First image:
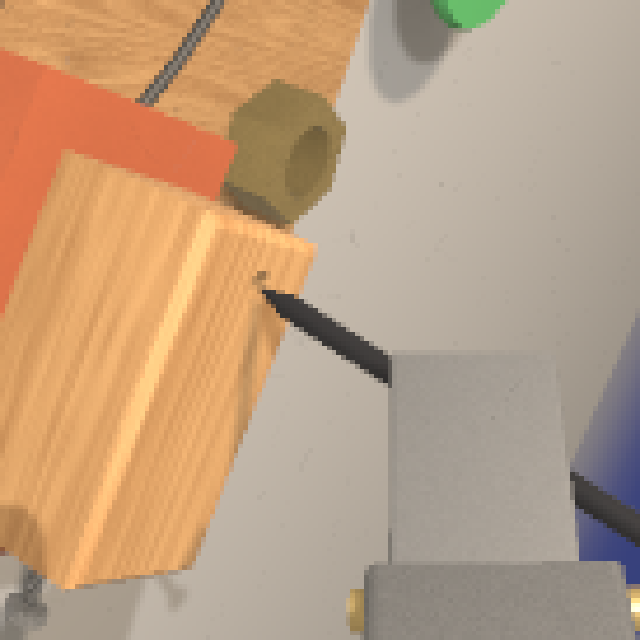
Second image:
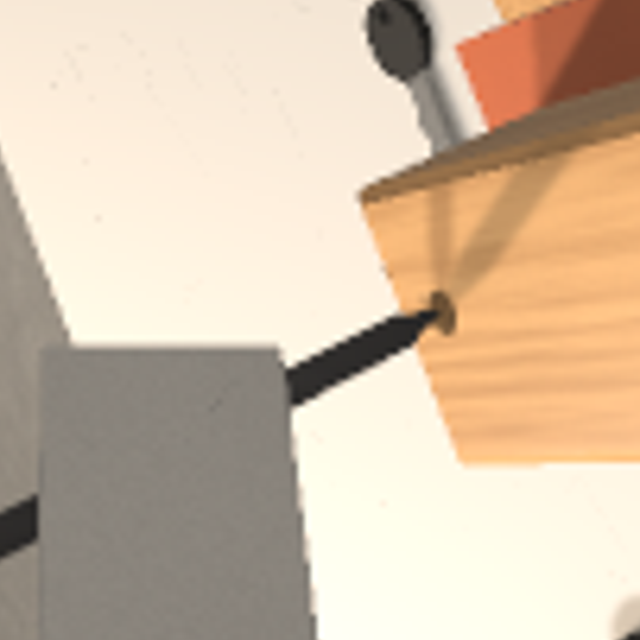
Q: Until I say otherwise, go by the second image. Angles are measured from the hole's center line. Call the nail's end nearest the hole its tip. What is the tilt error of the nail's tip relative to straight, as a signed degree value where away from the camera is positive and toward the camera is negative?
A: +7°

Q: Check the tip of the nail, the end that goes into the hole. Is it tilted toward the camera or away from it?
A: Away from it
